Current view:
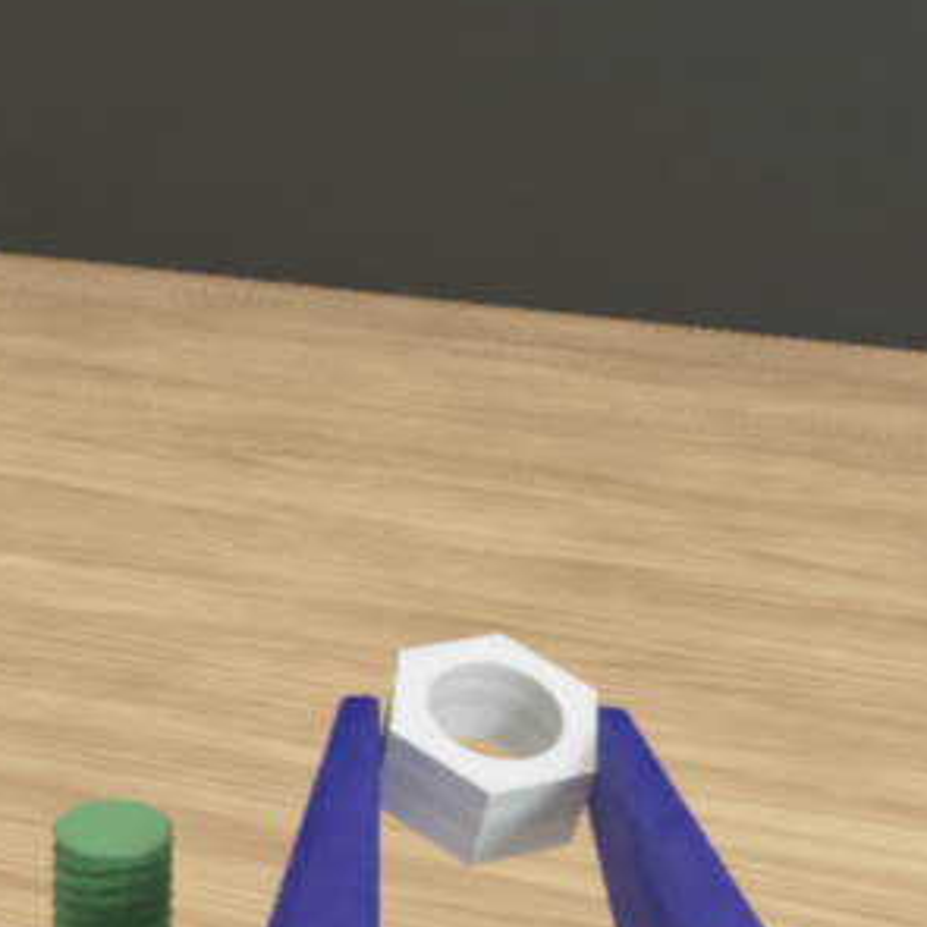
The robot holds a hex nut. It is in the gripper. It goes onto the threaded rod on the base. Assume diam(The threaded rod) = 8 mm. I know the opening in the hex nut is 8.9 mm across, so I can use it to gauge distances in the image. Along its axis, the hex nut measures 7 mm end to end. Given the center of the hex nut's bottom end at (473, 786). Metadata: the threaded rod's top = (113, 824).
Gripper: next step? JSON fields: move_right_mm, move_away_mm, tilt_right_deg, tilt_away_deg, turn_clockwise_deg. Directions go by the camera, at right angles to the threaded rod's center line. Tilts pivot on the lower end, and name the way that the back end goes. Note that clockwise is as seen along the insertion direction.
{"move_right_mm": -23.1, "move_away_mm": -2.6, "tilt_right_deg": -8, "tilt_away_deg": 19, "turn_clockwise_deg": 0}
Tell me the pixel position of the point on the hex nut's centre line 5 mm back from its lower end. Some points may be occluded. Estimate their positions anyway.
(489, 730)
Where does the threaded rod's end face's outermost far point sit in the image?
(119, 797)
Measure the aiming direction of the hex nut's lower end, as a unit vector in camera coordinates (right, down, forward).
[-0.16, 0.81, 0.56]
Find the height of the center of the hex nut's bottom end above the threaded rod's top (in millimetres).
2.3 mm
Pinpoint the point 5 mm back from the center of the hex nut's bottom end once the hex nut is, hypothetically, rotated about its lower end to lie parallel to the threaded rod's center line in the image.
(477, 715)
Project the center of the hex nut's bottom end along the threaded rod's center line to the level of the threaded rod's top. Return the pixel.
(471, 818)
